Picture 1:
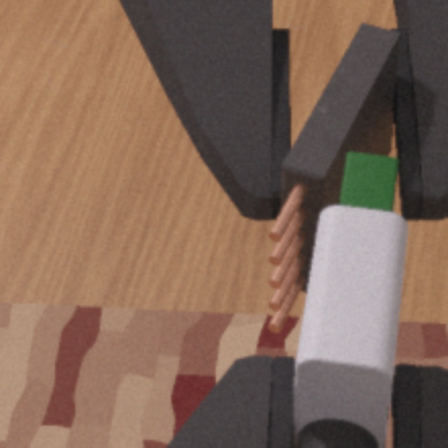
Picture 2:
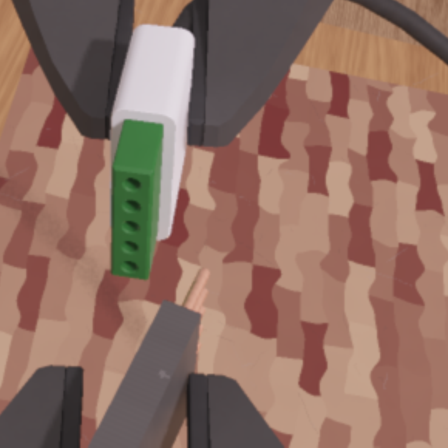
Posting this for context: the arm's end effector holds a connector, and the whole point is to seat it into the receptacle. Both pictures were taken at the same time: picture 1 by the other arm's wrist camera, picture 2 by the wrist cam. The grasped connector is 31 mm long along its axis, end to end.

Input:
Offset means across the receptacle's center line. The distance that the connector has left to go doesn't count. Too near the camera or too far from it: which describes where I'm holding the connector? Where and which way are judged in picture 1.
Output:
Too far from it.

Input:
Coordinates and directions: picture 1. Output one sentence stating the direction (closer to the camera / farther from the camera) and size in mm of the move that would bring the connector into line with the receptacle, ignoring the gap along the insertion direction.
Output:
Move it 13 mm closer to the camera.

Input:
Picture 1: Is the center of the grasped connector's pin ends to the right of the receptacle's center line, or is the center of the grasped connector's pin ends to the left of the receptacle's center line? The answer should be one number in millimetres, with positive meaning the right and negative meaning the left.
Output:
-8

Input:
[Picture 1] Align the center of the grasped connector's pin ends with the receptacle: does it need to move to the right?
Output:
Yes

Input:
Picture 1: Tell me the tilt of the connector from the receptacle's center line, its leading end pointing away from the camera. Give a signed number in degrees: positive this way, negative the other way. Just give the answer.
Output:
0

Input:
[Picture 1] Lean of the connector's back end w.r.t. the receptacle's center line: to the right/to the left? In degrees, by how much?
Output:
Right, 14°

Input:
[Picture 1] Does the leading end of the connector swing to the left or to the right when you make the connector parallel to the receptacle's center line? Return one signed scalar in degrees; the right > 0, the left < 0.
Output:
14
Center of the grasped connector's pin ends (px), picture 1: [274, 284]
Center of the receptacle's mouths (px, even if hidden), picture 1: [367, 219]
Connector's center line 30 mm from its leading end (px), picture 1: [374, 93]
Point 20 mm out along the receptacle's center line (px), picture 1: [387, 73]
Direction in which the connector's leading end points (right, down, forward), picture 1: [-0.40, 0.56, -0.72]
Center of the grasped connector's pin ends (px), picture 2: [200, 308]
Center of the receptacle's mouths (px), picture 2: [130, 227]
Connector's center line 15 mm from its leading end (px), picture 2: [152, 408]
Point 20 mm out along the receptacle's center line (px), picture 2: [98, 372]
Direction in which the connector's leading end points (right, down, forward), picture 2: [0.45, -0.59, 0.67]
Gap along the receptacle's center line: 0 mm
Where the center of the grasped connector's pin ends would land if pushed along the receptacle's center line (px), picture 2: [200, 305]
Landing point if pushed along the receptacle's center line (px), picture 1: [273, 287]
